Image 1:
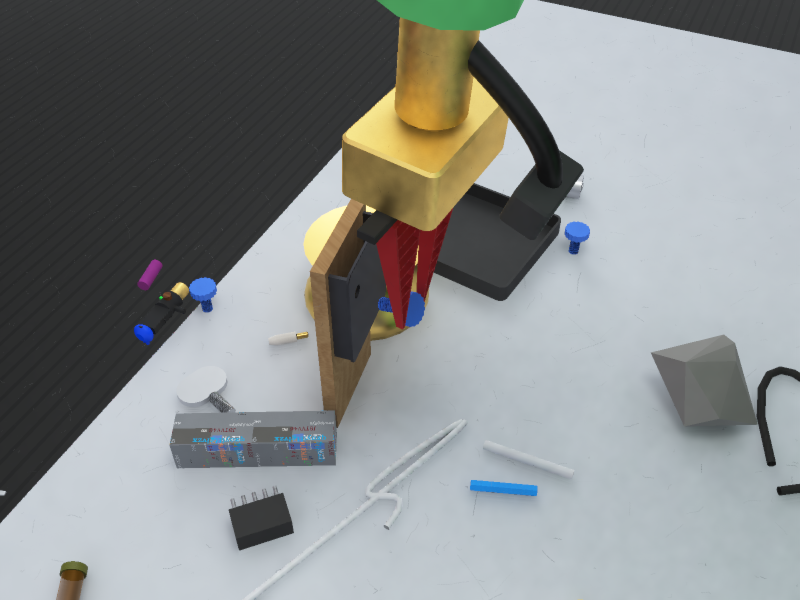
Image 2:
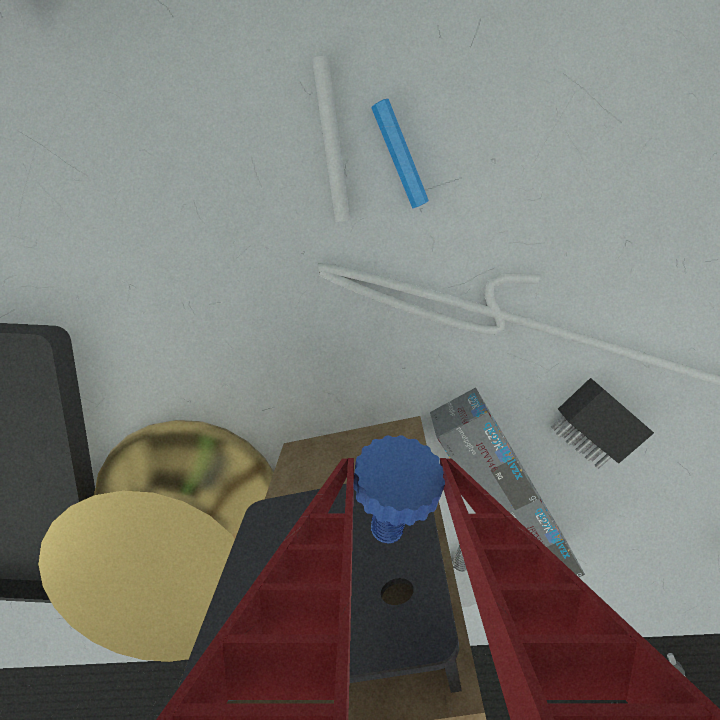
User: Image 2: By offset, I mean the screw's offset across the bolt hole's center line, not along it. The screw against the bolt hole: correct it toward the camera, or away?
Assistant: toward the camera
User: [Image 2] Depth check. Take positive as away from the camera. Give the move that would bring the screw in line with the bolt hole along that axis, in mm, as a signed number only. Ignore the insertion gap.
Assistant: -5.4
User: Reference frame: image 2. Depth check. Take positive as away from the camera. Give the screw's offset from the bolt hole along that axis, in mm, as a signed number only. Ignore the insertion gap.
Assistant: +5.4
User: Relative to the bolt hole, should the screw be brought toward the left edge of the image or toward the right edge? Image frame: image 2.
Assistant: It should be brought toward the left edge.
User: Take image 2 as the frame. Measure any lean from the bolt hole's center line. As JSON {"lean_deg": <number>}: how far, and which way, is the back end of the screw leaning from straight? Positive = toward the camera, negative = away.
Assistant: {"lean_deg": 25}
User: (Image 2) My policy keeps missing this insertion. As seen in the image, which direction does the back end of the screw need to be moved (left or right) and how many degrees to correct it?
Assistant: Left, 14 degrees
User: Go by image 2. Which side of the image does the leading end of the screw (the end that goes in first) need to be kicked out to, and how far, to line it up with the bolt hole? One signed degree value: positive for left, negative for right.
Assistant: -14°
